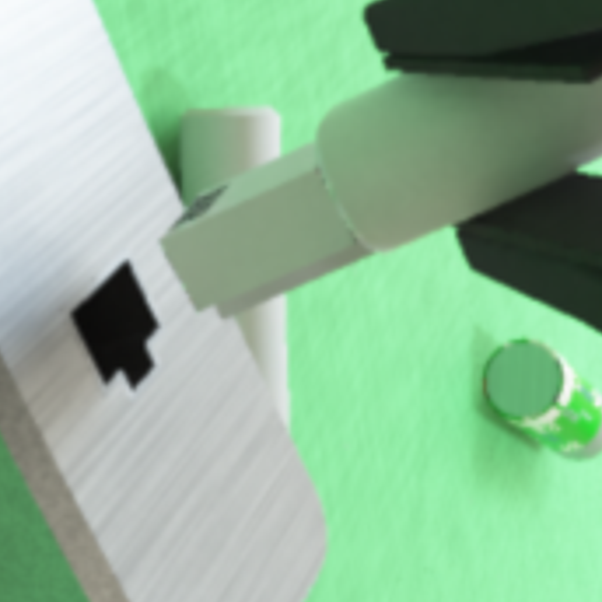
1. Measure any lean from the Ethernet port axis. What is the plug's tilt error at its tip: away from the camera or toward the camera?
The tip is off by 4° toward the camera.
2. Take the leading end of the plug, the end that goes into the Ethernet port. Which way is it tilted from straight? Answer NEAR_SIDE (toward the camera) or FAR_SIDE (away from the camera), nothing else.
NEAR_SIDE
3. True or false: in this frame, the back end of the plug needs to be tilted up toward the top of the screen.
False
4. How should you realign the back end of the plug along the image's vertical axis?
Tilt it down
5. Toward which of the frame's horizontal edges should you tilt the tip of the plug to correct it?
Toward the top edge
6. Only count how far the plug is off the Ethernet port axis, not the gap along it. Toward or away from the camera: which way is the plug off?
Away from the camera
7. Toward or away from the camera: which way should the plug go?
Toward the camera
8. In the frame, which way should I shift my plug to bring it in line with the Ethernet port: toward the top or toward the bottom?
bottom
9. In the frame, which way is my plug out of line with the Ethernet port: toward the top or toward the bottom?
top
